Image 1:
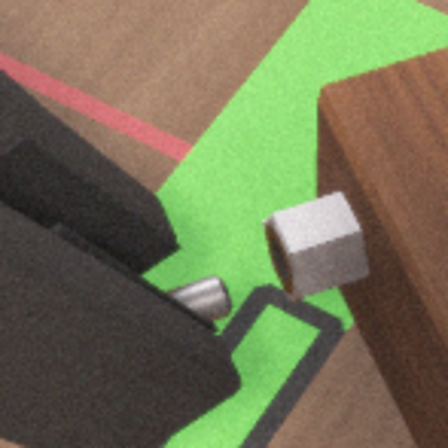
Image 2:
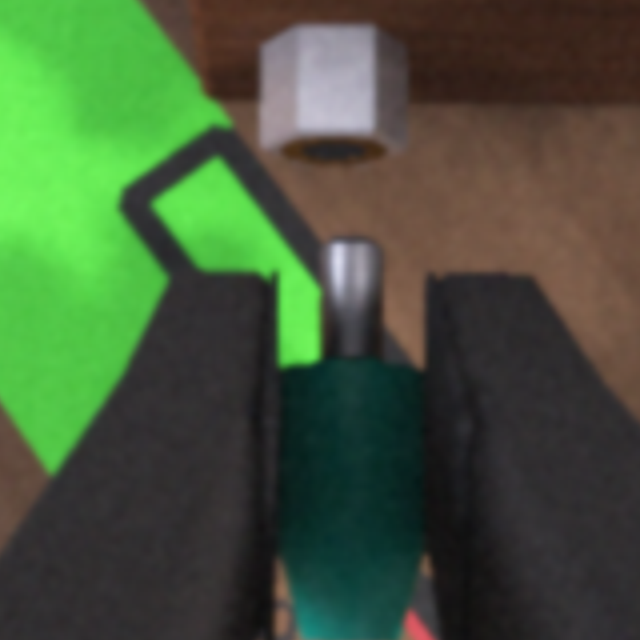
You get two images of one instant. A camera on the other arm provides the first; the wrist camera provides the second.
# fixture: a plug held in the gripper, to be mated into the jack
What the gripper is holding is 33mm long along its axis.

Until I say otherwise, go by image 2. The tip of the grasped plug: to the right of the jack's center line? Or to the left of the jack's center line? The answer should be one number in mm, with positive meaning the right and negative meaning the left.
1.5
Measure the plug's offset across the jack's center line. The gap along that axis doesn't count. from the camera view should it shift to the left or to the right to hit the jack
to the left
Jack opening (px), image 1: x=279, y=259
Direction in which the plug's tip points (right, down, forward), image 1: [0.91, -0.32, 0.25]
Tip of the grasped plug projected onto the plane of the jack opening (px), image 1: x=284, y=274
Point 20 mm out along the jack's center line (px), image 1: x=125, y=310
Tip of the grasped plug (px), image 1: x=227, y=293
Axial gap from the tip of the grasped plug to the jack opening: 7.5 mm
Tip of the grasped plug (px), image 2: x=351, y=240
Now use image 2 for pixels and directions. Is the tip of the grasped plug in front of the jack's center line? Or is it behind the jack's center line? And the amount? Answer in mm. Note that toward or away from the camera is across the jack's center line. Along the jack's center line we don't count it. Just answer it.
1.2 mm behind
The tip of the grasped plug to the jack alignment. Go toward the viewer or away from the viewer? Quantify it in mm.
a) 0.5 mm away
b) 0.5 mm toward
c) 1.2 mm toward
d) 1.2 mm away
c
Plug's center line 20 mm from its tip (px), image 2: x=351, y=479
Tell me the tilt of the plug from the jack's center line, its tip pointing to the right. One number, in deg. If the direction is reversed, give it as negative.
0
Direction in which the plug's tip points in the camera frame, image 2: [0.03, -0.96, 0.27]
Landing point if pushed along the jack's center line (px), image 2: x=351, y=154
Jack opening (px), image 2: x=334, y=151
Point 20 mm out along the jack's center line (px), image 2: x=333, y=384
